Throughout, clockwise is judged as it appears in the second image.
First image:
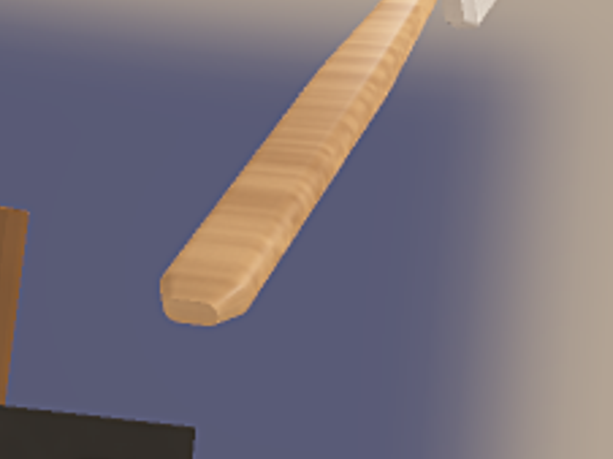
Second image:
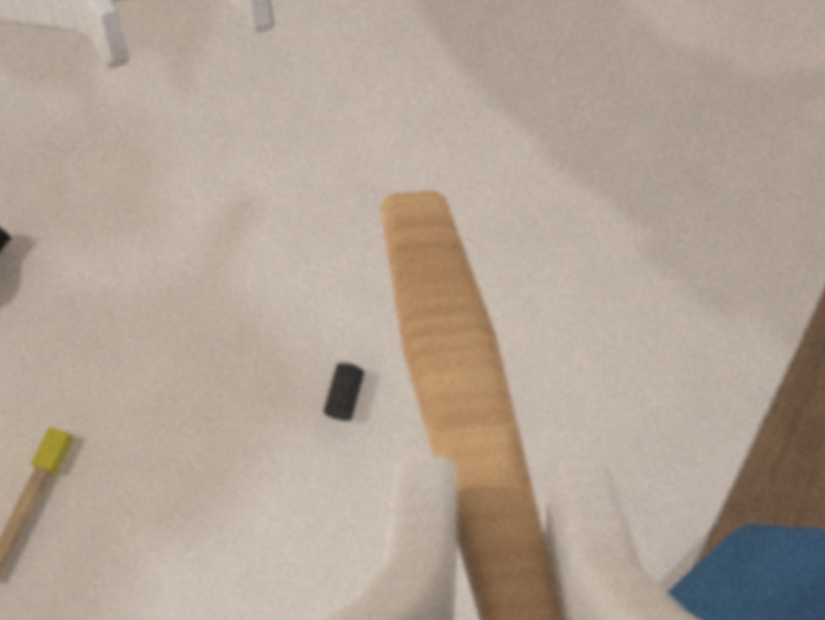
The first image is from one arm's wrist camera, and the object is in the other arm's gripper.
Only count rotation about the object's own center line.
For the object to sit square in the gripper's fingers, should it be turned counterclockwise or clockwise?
Clockwise

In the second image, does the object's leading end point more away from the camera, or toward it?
Away
